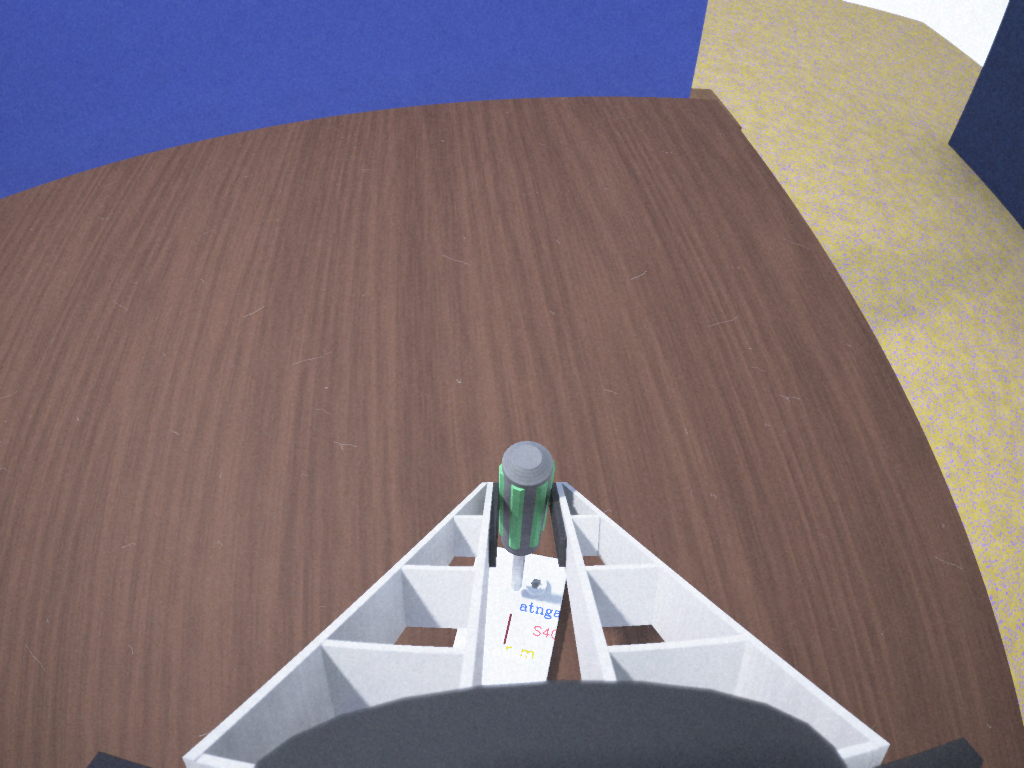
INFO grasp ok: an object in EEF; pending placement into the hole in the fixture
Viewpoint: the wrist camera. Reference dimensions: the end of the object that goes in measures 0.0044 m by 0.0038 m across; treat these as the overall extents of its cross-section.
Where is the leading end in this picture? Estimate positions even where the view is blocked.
[516, 586]

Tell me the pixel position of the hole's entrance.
[536, 583]

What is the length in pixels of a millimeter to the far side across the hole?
2.3

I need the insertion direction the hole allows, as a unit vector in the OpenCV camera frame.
[0.00, 0.57, 0.82]

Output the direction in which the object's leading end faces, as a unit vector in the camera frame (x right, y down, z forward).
[-0.02, 0.61, 0.80]

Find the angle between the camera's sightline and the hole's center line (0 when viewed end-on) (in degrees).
16°

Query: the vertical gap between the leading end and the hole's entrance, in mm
2.3 mm

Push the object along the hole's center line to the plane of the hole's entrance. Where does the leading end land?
[516, 587]

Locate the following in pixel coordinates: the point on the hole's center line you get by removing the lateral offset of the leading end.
[536, 582]

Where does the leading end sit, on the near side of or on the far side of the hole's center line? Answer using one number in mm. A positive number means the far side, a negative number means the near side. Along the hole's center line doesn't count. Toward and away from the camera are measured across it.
-2.6

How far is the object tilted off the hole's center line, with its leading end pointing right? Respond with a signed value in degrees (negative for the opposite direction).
-1

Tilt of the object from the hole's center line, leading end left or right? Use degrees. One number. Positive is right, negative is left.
-1

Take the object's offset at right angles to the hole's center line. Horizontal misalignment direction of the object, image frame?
left

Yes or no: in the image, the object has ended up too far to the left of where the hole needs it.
Yes

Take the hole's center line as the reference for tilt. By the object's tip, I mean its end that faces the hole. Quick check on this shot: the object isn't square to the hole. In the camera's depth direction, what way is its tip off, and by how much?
Toward the camera, 2°

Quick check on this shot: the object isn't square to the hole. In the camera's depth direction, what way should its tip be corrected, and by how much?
Away from the camera, 2°

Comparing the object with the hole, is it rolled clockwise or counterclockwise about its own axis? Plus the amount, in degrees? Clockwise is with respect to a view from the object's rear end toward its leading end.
counterclockwise, 12°

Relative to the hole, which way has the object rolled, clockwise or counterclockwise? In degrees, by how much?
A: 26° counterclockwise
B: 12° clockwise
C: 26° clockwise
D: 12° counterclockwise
D
